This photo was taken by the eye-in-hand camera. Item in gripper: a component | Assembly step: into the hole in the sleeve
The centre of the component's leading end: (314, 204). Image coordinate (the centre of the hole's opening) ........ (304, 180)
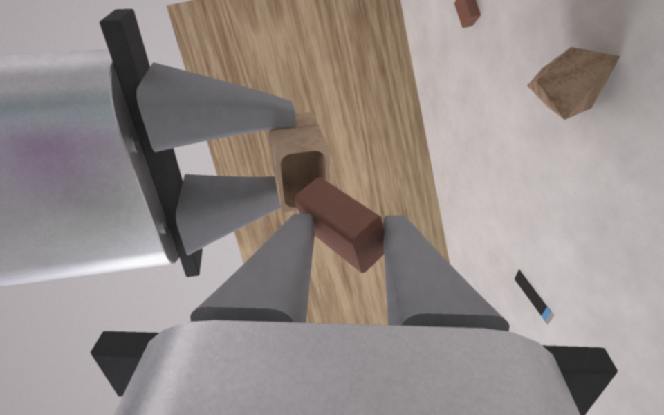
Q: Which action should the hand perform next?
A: Swing the component's tail end 27.6 degrees to the left and 7.8 degrees toward the viewer, pivoting on its leading end. Twist it 16.8 degrees clockwise, as seen from its tail end. Shift the component 3.9 mm toward the viewer. Then slide it straight in.
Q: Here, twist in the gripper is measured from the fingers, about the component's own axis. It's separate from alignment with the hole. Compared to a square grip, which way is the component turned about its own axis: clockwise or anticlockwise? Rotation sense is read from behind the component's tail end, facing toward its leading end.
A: Anticlockwise
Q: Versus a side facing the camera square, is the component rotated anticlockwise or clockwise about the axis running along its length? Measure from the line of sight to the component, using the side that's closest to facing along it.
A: Clockwise
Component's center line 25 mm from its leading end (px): (366, 242)
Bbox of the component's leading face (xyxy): [292, 173, 333, 232]
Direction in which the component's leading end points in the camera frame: [-0.66, -0.47, 0.59]
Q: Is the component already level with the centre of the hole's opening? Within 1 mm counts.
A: No
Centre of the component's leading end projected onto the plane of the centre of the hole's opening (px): (309, 188)
